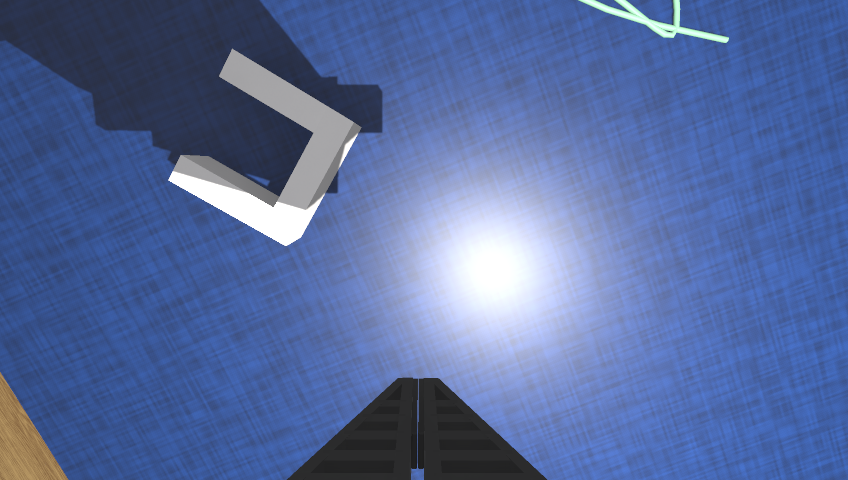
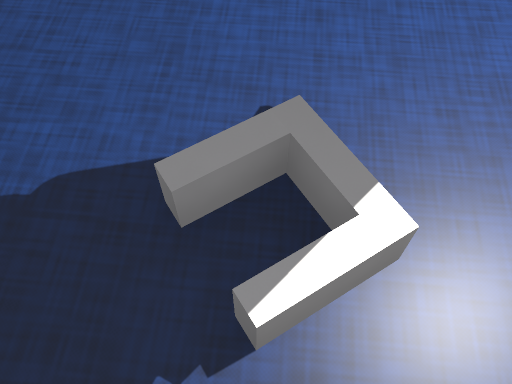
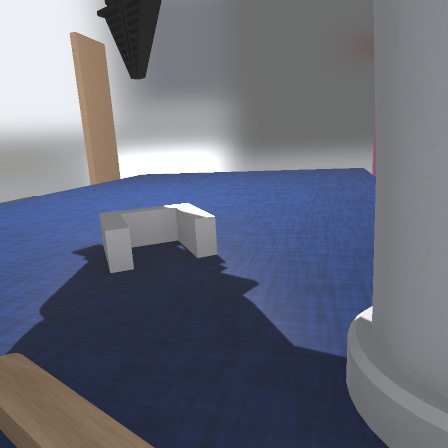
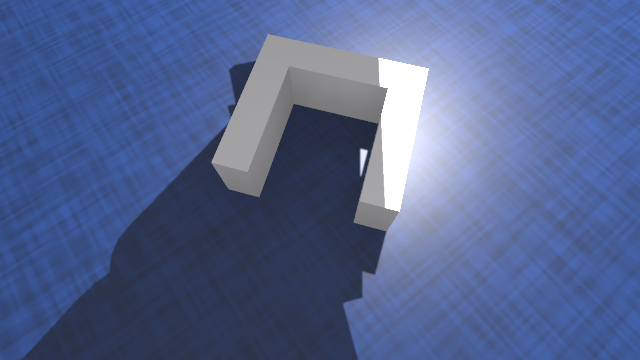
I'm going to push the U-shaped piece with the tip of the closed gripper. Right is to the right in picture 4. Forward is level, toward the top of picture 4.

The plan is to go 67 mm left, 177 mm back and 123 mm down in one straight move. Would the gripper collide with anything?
No
